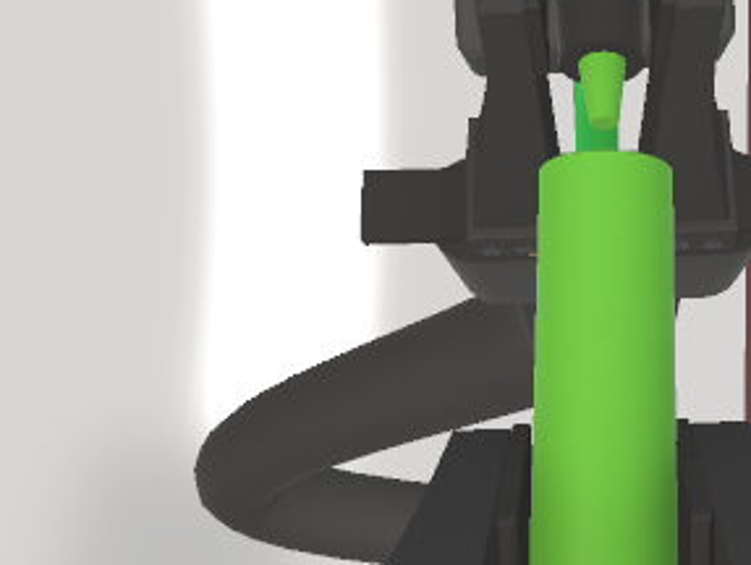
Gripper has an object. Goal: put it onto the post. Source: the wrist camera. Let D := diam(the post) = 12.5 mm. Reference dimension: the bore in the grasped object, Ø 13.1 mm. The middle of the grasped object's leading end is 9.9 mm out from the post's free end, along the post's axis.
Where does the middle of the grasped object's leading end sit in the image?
[606, 171]

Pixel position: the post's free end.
[604, 123]

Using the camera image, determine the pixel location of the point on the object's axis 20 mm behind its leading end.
[605, 346]

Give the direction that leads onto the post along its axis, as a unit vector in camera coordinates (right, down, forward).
[-0.03, -0.95, 0.33]

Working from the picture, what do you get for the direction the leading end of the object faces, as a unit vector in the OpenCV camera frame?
[0.01, -0.97, 0.24]

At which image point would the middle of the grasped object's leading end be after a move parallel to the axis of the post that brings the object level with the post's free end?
[603, 94]

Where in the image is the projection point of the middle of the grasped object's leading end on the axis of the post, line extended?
[607, 195]

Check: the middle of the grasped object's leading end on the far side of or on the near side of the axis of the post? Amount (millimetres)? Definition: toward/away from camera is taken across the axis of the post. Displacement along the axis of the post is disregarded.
7.6 mm to the near side

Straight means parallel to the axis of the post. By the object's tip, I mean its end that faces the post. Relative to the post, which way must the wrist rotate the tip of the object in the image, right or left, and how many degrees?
Left, 2 degrees

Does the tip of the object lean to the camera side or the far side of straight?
It leans to the camera side, by 5°.

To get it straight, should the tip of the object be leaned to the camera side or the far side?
Lean it 5° to the far side.
